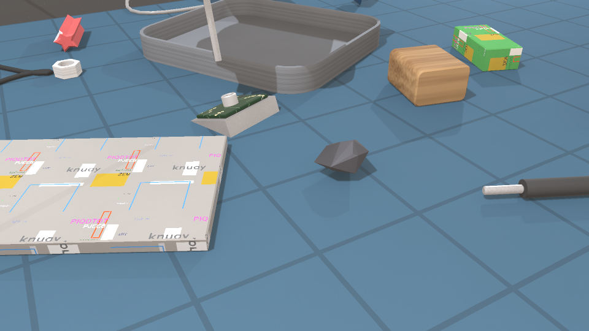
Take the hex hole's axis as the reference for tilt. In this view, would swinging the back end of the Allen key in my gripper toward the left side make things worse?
No

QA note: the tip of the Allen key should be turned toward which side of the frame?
Right

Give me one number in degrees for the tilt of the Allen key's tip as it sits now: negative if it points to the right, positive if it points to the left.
+5.9°
